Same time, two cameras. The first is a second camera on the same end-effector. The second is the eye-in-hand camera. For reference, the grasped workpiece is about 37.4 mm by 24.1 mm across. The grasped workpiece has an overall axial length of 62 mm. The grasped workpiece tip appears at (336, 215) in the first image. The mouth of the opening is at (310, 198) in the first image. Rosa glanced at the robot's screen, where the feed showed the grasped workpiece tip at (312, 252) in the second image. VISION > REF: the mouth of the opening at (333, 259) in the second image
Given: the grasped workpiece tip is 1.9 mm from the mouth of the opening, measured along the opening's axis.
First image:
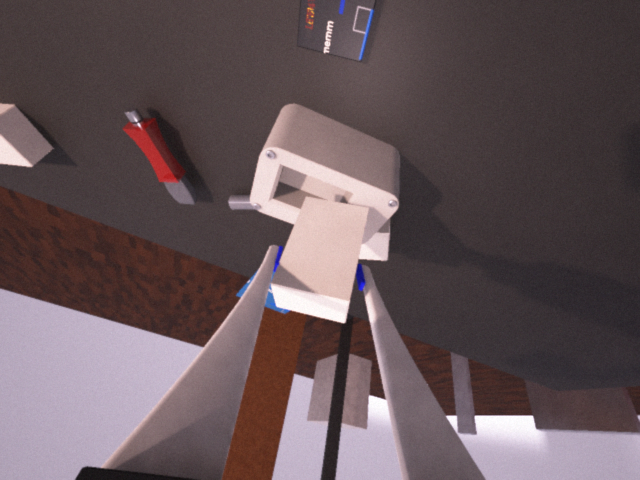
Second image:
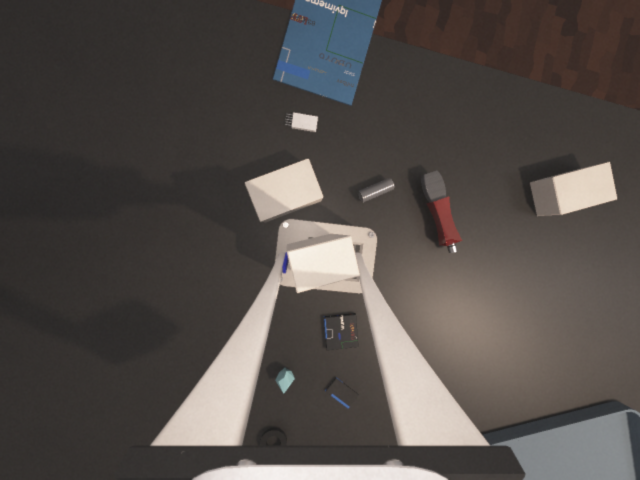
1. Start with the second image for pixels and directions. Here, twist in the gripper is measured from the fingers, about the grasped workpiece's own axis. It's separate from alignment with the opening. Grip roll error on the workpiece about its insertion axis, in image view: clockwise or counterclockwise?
counterclockwise
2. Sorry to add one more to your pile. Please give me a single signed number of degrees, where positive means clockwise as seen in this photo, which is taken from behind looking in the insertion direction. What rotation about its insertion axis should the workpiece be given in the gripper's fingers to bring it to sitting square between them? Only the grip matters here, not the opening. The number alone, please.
13
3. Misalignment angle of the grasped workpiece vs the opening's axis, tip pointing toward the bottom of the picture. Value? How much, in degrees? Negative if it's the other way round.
-1
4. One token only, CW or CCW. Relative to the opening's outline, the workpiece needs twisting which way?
CW
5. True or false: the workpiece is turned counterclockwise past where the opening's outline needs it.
True
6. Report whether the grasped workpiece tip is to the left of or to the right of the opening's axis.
left
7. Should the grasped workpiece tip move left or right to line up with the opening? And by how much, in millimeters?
18.0 mm right
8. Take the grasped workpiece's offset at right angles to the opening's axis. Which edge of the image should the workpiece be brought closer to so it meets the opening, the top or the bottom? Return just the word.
bottom
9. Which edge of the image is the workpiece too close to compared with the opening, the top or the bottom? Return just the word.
top
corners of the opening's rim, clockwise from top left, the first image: (282, 167), (353, 195), (334, 224), (271, 201)
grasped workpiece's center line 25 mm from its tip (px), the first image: (326, 246)
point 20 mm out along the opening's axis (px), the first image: (303, 224)
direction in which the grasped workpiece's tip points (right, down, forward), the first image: [0.25, -0.76, 0.60]
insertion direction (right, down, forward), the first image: [0.17, -0.79, 0.58]
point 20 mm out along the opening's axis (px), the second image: (337, 262)
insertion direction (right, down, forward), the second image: [-0.06, -0.03, 1.00]
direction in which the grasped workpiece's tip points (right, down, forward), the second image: [-0.14, -0.05, 0.99]
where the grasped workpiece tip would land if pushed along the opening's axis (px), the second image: (312, 252)
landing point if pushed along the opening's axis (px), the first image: (336, 213)
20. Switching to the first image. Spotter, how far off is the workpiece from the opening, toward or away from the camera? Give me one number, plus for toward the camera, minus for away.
-7.5 mm
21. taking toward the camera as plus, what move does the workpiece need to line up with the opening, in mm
+7.5 mm
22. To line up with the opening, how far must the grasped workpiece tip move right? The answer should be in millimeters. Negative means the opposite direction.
-17.4
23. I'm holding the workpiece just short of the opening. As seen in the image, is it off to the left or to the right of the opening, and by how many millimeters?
To the right, 17.4 mm
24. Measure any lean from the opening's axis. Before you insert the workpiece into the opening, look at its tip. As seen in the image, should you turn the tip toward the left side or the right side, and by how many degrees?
The left side, 4 degrees
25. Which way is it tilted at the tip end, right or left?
right
